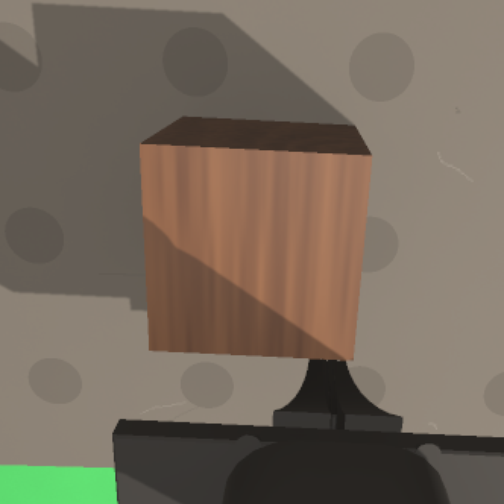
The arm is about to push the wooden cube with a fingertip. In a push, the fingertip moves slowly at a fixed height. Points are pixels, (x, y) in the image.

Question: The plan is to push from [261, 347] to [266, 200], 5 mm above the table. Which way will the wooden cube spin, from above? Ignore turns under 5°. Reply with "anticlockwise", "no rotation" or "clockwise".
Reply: no rotation
